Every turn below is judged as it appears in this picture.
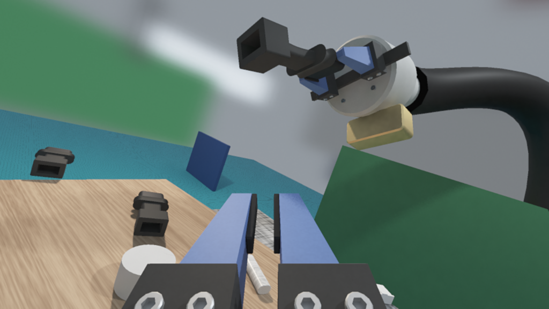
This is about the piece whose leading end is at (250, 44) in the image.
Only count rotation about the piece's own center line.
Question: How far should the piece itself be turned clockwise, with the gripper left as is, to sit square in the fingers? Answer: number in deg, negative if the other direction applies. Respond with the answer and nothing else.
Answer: -7.2
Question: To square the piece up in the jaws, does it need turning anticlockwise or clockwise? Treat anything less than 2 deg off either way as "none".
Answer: Anticlockwise
